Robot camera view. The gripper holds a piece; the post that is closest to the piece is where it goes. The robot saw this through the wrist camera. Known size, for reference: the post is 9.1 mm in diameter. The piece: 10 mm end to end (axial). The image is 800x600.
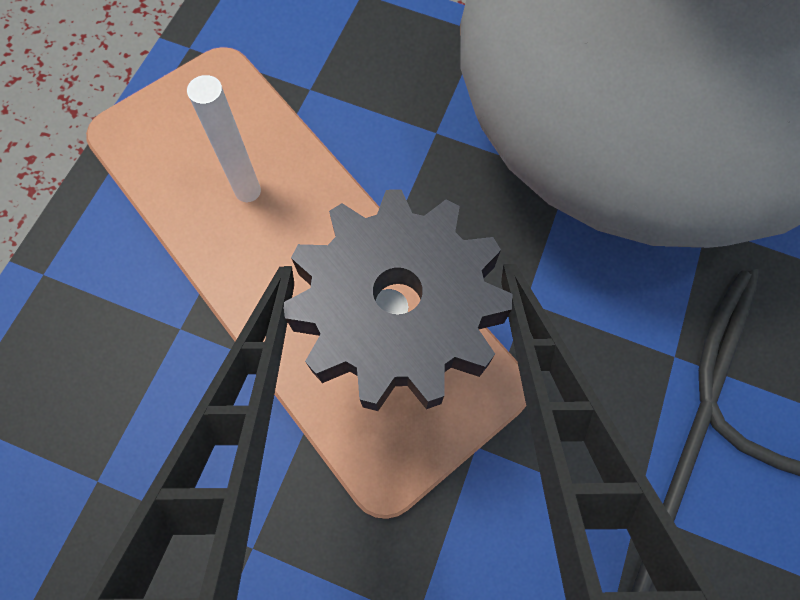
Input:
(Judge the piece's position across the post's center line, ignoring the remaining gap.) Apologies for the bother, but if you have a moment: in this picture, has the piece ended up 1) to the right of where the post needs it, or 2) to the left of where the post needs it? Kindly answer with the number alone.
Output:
1
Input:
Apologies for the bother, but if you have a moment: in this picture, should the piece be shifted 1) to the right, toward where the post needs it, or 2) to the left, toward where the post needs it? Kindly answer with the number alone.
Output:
2
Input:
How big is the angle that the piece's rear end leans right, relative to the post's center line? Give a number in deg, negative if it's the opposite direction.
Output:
-1
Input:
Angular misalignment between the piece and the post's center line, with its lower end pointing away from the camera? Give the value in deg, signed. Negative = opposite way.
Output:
1
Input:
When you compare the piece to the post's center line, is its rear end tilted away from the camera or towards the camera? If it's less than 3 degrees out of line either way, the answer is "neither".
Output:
neither
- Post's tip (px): (388, 307)
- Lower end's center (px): (398, 305)
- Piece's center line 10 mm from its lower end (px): (397, 291)
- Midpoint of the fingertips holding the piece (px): (398, 274)
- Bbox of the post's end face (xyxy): [369, 289, 408, 325]
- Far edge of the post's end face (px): (389, 289)
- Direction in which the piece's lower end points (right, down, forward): [0.00, 0.33, 0.94]
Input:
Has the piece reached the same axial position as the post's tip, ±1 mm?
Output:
Yes
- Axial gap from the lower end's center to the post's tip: 1 mm
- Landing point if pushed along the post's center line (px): (398, 306)
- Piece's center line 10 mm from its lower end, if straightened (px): (398, 290)
